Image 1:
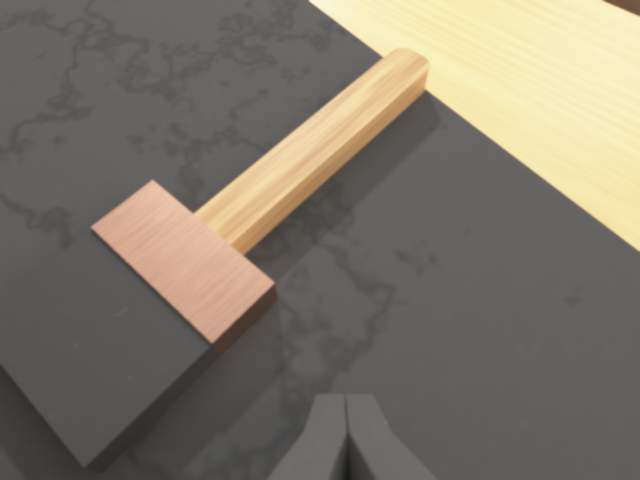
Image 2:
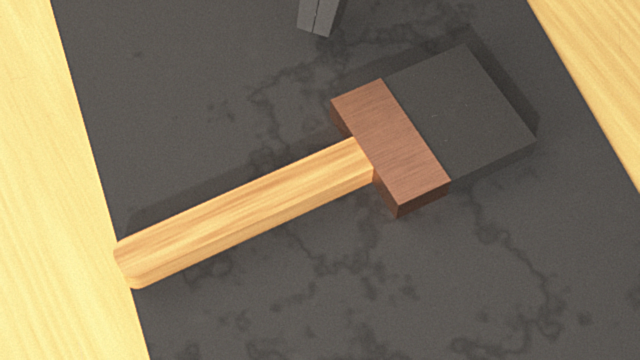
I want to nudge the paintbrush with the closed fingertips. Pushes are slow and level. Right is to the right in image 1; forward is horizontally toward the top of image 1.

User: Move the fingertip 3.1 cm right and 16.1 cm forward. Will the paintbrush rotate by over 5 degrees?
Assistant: Yes

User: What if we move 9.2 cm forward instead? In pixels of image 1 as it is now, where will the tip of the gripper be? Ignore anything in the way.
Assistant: (338, 170)
